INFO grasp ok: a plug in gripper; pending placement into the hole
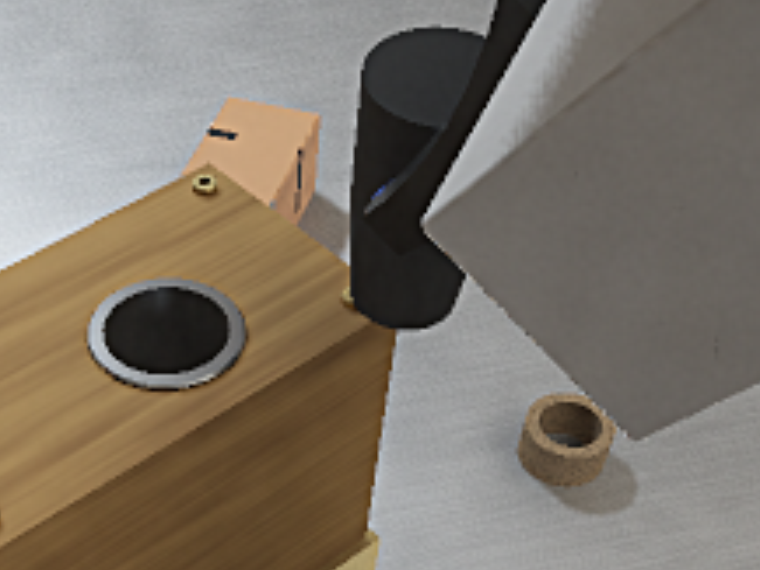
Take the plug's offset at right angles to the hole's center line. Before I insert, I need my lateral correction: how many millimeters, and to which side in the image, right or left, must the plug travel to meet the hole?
37.7 mm, left
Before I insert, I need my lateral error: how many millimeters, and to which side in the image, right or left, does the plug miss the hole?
37.7 mm, right
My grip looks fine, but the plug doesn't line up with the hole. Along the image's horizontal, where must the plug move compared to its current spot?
To the left of it.
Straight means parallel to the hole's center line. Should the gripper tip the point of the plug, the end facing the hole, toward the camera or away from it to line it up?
Toward the camera
